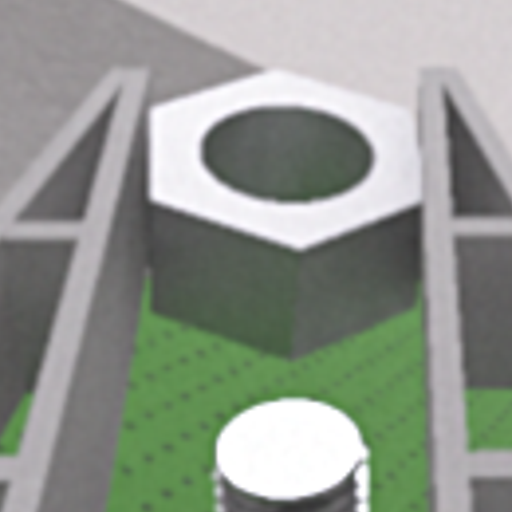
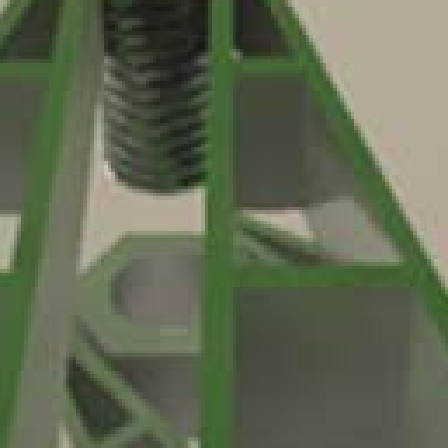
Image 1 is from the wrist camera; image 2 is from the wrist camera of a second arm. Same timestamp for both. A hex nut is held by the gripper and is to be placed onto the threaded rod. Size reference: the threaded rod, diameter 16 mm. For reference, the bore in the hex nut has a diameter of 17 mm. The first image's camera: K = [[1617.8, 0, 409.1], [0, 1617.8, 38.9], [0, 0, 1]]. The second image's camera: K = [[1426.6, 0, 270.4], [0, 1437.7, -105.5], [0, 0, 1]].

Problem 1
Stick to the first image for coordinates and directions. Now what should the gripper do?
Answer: Tilt the hex nut's tail end 5.4° to the left and 5.1° away from the viewer, pivoting on its leading end. Then slide it straight on.
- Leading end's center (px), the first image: (279, 264)
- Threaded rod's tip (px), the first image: (288, 447)
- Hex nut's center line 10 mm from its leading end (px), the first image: (285, 182)
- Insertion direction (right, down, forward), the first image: [0.01, 0.90, 0.44]
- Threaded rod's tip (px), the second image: (166, 157)
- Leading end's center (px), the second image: (172, 290)
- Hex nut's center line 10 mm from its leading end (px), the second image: (172, 350)
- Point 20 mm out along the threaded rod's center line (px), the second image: (172, 274)
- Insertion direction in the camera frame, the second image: [0.00, -0.87, -0.50]
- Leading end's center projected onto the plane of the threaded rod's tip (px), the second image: (166, 156)
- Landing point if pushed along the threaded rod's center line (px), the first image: (288, 446)
